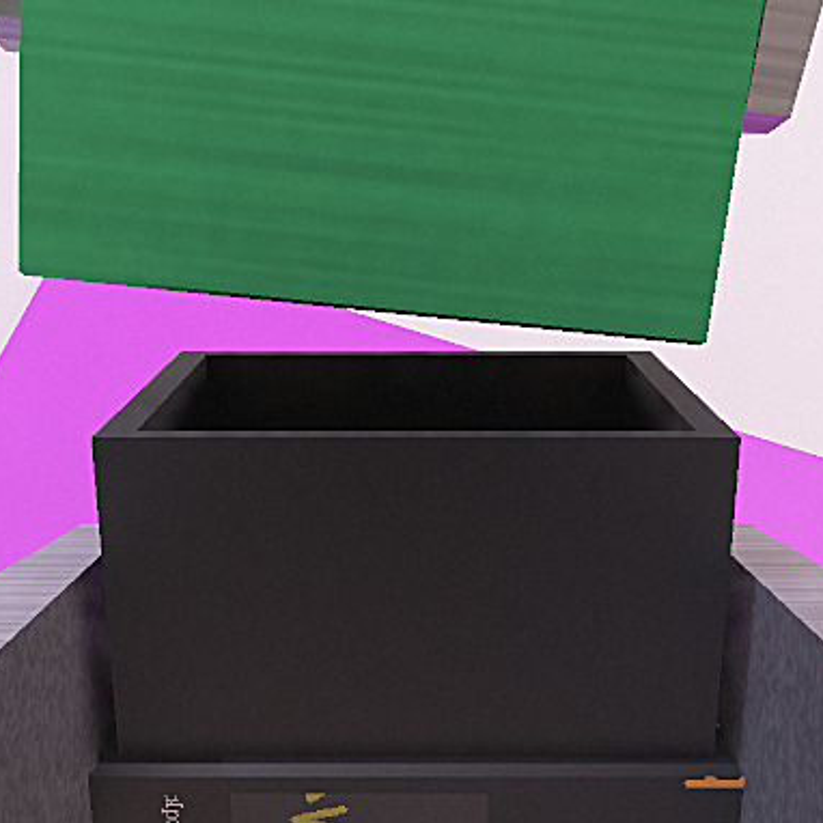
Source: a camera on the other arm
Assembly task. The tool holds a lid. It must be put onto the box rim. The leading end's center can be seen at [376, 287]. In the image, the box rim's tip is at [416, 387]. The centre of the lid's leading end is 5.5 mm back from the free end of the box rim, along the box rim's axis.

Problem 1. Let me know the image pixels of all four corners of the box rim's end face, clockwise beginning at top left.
[91, 437], [181, 351], [650, 351], [741, 437]
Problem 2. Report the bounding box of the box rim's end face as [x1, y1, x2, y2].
[91, 351, 741, 437]
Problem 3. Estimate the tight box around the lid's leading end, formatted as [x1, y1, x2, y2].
[18, 246, 705, 346]
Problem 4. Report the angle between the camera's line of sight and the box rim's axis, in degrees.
78°
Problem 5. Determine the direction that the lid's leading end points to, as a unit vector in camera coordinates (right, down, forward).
[-0.10, 0.96, 0.28]
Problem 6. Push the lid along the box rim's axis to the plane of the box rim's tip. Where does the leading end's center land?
[377, 359]
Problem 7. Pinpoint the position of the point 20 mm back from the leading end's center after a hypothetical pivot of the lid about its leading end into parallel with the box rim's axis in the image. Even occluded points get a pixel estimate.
[373, 6]
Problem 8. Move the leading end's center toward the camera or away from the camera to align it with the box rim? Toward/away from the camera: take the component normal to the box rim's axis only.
Toward
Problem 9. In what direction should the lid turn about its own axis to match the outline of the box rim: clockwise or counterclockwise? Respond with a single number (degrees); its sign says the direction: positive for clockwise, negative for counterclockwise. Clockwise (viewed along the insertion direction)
-1
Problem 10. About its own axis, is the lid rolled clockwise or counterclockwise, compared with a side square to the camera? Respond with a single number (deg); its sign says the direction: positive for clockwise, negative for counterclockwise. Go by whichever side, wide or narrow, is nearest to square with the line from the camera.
2
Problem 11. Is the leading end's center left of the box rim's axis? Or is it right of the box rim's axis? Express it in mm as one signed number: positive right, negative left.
-2.9
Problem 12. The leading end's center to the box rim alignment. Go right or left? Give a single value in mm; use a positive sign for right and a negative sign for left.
2.9
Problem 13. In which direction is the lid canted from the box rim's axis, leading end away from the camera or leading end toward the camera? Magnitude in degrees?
Toward, 2°
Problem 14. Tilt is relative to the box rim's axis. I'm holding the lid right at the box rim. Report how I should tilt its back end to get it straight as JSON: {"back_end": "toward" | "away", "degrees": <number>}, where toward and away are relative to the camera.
{"back_end": "toward", "degrees": 2}
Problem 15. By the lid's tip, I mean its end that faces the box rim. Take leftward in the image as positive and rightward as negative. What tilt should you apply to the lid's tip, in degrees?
-6°
